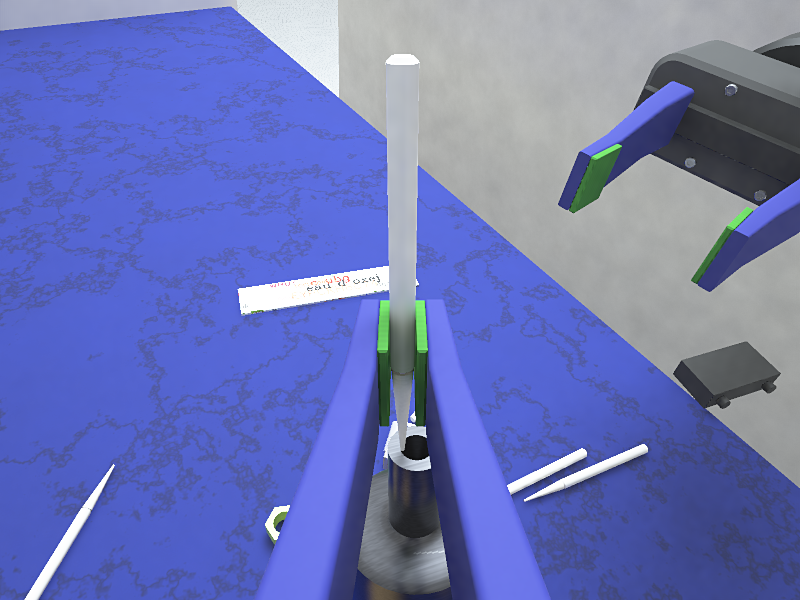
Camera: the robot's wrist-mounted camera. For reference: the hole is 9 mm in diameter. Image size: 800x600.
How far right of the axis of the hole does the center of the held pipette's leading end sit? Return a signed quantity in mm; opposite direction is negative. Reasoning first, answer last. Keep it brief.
Tip at [402, 449], hole at [416, 447]
Gap along the axis ≈ 0.8 mm
Pushed straight in, it lands at [402, 451]
Its miss has a component of 13.9 px left
Scale that way ≈ 3.64 px/mm
Offset = 13.9 / 3.64 = 3.8 mm
Answer: -3.8
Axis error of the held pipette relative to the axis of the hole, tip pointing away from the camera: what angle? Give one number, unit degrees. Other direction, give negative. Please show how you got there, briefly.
If it were straight, the held pipette would be seen about 41° from end-on
It's seen about 42° from end-on
Its tail end leans 42 - 41 = 1° farther from the camera, so its tip points closer to the camera
Answer: -1
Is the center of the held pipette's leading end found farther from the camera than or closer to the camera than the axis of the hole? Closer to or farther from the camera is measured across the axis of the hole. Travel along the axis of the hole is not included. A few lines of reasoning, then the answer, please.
Tip at [402, 449], hole at [416, 447]
Gap along the axis ≈ 0.8 mm
Pushed straight in, it lands at [402, 451]
Its miss has a component of 4.2 px closer to the camera
Scale that way ≈ 2.84 px/mm
Offset = 4.2 / 2.84 = 1.5 mm
Answer: closer
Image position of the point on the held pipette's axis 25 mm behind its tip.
[402, 379]
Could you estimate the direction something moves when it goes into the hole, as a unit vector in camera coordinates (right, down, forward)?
[-0.01, 0.84, 0.54]
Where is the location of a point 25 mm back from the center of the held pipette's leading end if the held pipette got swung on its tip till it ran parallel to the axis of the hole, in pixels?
[403, 380]
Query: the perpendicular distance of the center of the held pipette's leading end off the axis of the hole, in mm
4.1
